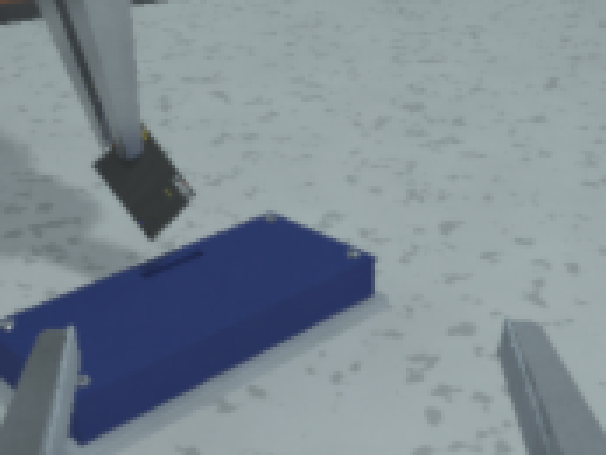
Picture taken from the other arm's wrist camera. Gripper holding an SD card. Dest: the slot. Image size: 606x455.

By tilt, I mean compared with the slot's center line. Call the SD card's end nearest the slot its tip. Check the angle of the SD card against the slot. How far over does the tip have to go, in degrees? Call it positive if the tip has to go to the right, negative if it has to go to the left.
-32°

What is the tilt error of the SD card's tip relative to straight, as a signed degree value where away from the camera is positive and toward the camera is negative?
-7°

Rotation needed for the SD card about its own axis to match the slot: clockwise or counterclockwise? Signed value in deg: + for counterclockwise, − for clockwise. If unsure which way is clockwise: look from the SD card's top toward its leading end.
-8

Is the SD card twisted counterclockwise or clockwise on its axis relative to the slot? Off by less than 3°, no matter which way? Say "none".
counterclockwise

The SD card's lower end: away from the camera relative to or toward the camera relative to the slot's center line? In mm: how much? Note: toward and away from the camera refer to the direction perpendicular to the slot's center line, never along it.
Can't tell exactly from this view: probably between 8.0 mm toward and 4.0 mm away. I'd look again from closer, or from another side.

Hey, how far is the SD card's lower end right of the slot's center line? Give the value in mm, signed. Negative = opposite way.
1.4

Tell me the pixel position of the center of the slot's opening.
x=172, y=264

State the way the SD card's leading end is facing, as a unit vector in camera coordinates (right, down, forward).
[0.56, 0.77, 0.29]

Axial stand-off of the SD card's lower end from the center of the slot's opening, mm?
18.1 mm

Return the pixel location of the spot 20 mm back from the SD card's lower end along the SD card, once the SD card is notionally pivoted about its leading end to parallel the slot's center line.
x=171, y=162

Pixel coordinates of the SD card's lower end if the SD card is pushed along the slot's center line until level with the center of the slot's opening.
x=177, y=267
